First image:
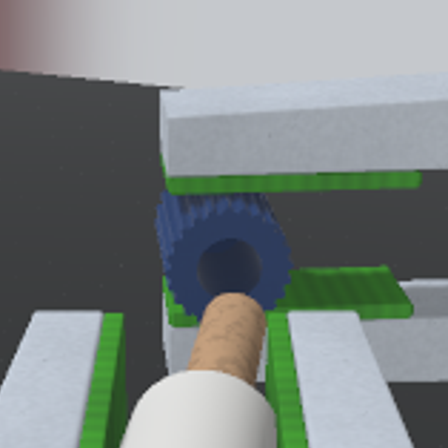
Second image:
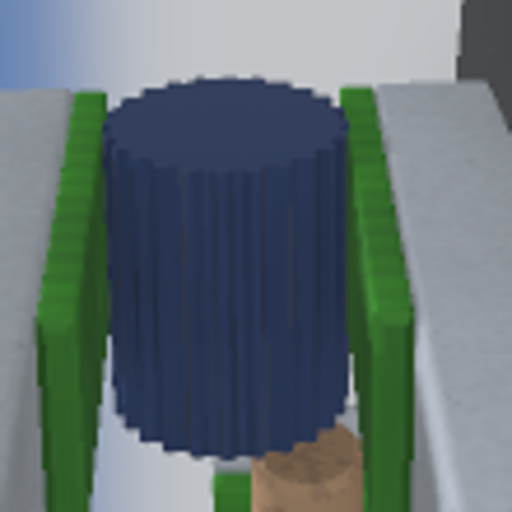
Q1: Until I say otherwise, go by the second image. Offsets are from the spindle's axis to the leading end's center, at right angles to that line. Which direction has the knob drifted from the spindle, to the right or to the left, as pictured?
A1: It has drifted to the left.
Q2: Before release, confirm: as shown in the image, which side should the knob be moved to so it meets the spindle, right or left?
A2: Right
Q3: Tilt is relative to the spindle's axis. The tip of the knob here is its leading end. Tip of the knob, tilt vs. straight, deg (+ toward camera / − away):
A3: 13°
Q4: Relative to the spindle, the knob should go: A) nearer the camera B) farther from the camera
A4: A
